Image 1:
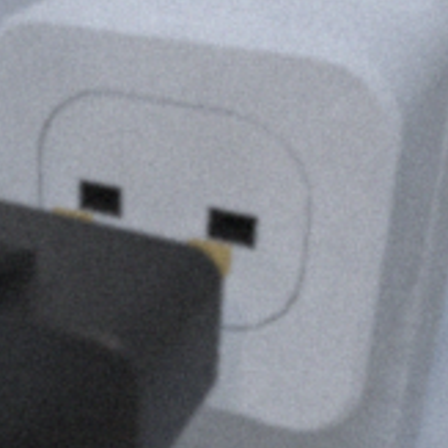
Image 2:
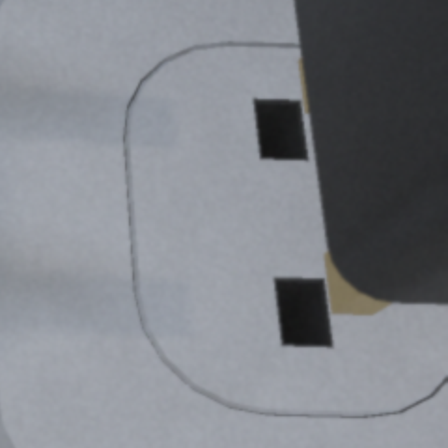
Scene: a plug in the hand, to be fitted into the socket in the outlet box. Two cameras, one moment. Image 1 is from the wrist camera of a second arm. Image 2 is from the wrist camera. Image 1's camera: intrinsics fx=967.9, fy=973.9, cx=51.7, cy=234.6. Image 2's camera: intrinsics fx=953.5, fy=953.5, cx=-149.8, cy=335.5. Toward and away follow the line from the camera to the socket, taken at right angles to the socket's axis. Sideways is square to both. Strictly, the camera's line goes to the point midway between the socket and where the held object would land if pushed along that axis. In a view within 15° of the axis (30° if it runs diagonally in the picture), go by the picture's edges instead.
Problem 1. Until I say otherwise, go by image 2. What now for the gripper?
It's lined up and straight, so push it straight in.
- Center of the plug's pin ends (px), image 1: [141, 236]
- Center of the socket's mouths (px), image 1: [163, 212]
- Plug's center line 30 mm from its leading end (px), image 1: [37, 336]
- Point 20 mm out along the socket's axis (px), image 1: [104, 269]
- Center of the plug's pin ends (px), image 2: [331, 184]
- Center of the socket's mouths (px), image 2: [291, 217]
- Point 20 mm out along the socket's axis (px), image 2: [391, 125]
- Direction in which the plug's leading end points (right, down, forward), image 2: [-0.01, 0.30, 0.95]
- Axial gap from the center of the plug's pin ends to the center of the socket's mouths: 8.7 mm
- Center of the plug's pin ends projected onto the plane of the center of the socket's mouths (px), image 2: [292, 220]
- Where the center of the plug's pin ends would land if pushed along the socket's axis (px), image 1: [165, 213]
